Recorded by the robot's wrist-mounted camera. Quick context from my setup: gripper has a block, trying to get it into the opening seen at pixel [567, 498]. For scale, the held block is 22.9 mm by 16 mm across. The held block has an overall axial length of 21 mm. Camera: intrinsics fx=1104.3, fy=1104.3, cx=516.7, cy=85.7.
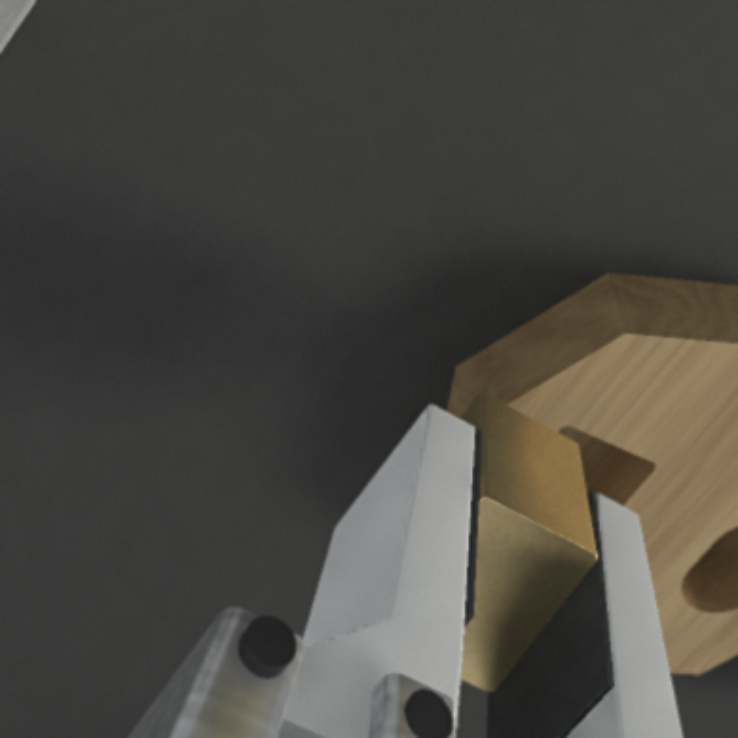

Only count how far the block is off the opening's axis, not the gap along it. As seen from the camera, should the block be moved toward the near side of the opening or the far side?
far
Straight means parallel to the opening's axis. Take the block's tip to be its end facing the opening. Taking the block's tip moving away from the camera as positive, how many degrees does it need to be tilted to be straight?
-9°
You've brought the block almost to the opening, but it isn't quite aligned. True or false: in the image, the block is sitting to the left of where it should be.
True
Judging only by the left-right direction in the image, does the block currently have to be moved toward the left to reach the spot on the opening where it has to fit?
No
